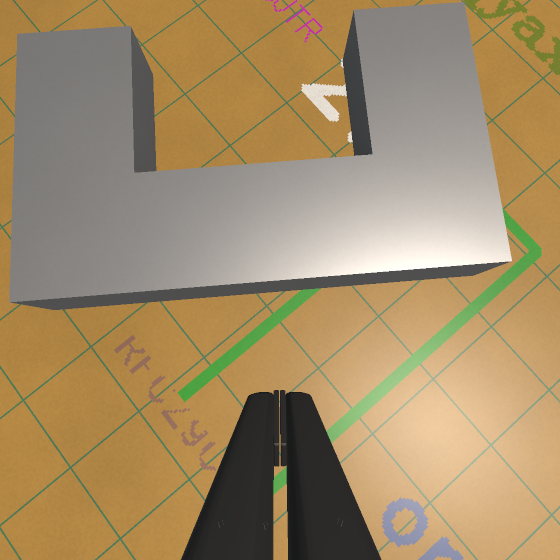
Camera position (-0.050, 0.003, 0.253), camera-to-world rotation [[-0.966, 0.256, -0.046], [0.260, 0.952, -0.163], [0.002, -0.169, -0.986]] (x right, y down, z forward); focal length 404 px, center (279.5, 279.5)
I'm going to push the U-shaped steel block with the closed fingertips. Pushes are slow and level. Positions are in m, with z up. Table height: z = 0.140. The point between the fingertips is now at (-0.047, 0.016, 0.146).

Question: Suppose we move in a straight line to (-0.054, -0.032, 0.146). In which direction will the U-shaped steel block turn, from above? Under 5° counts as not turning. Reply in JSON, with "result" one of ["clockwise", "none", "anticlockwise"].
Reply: {"result": "none"}

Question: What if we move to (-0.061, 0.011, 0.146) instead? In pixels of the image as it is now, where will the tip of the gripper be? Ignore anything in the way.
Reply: (326, 366)
